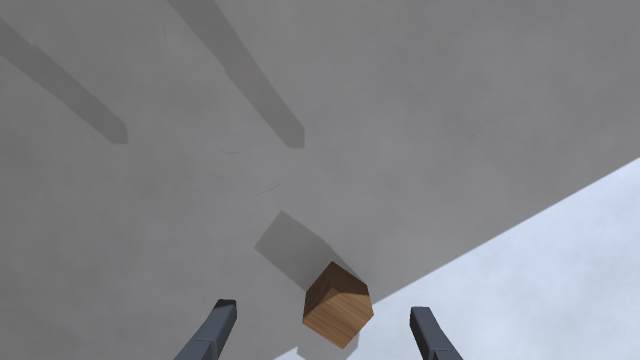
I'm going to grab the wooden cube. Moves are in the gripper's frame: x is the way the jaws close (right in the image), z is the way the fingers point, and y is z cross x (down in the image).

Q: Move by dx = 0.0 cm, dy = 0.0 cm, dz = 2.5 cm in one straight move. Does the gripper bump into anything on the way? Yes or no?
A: No

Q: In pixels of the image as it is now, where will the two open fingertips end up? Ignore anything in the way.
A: (248, 284) and (399, 290)

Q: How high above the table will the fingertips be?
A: 4.8 cm

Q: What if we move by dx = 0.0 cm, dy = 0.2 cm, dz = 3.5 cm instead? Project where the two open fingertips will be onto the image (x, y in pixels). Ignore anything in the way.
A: (252, 279) and (395, 284)

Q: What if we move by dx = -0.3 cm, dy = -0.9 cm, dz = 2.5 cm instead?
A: (244, 272) and (395, 277)
